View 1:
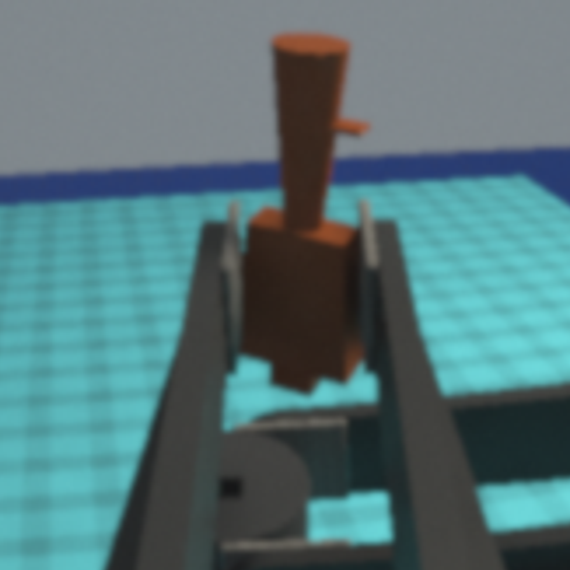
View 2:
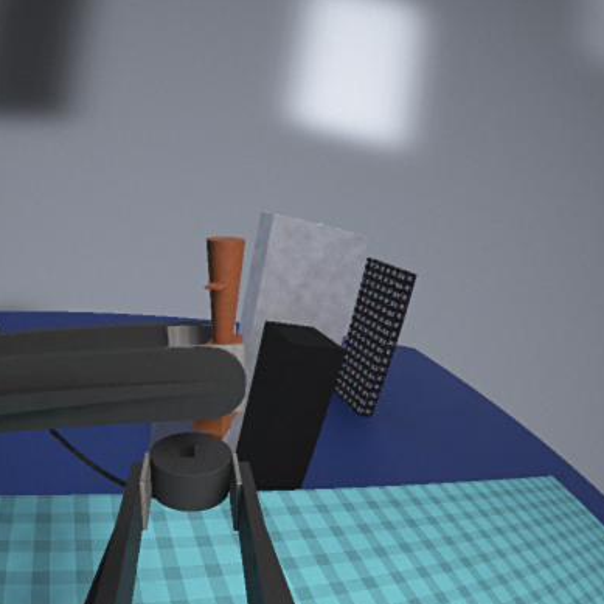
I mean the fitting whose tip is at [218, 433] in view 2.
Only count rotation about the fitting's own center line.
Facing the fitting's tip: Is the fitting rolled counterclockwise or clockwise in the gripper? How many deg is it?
24° counterclockwise

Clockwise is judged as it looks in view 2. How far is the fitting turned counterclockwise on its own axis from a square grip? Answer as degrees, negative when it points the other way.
-24
